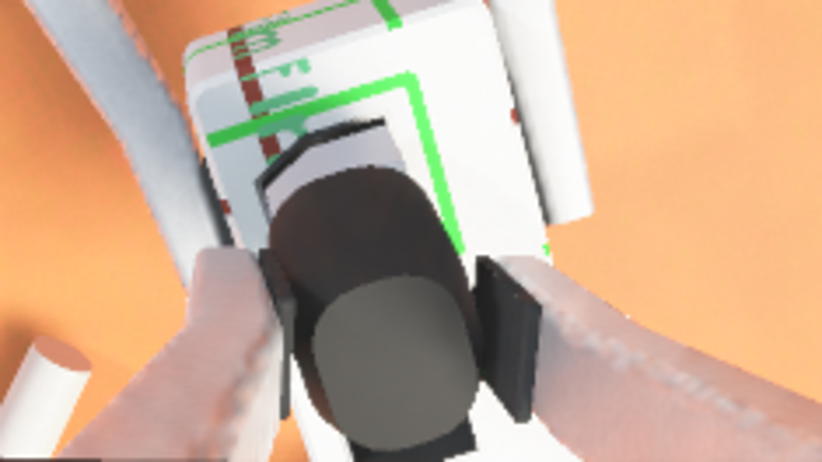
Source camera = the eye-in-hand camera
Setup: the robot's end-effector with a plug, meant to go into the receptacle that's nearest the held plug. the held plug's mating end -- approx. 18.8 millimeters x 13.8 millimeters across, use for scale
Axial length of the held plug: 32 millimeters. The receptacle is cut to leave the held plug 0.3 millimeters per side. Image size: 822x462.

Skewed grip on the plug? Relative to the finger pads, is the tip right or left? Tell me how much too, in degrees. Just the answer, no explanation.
0°

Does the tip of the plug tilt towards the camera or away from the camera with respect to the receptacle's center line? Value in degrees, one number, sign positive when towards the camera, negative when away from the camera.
0
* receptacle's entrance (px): [344, 218]
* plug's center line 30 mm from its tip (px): [393, 355]

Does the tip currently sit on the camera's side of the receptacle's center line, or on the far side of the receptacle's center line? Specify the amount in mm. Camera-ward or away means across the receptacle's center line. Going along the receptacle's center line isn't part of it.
camera's side, 1 mm

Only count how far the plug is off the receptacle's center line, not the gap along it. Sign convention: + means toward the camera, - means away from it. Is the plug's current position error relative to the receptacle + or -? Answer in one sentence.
The error is +.
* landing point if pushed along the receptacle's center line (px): [342, 213]

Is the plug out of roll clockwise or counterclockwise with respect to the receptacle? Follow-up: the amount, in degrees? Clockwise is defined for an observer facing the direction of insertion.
0°
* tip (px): [346, 224]
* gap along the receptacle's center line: 3 mm
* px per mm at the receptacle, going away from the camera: 8.6
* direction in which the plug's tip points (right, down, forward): [-0.08, -0.45, 0.89]
